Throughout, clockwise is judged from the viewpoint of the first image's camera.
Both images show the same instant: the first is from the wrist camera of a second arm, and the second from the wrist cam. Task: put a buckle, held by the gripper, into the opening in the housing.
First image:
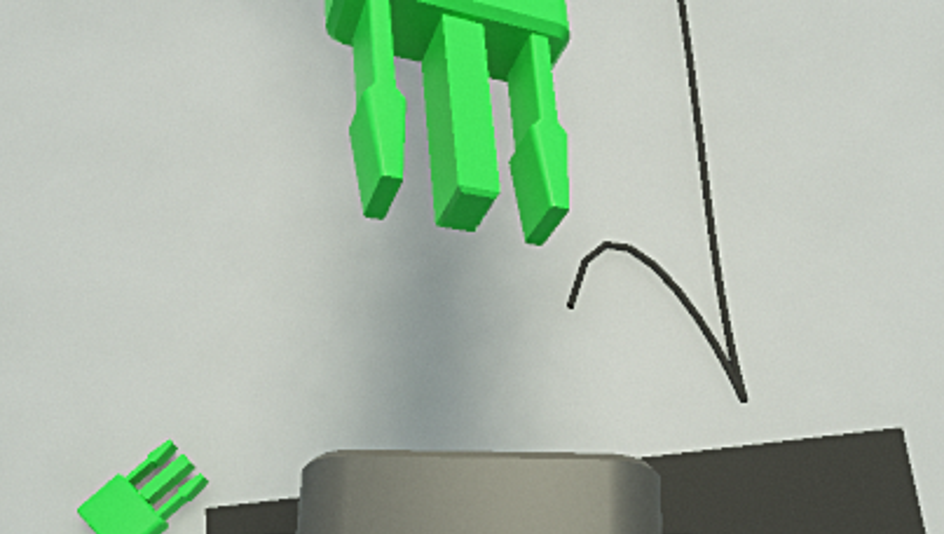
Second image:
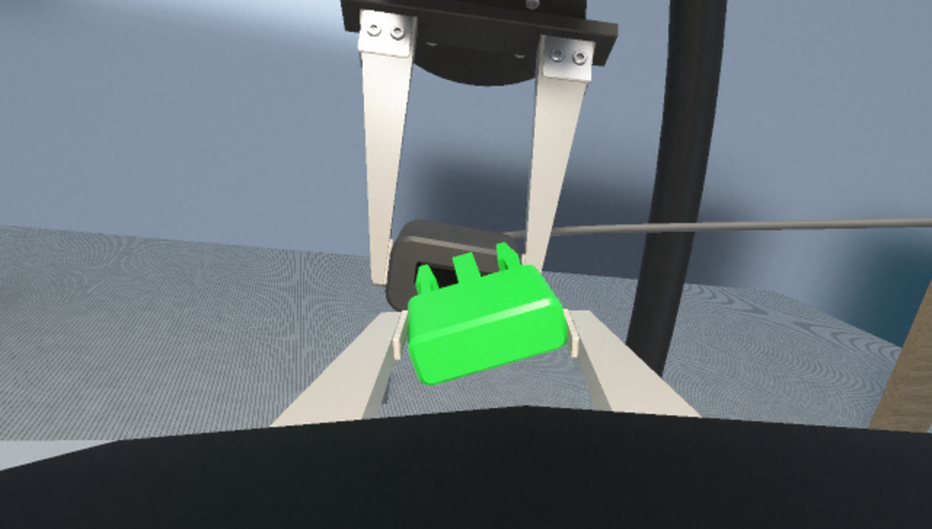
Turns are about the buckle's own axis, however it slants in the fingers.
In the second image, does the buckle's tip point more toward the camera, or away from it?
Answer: Away
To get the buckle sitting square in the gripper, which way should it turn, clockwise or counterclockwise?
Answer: Counterclockwise
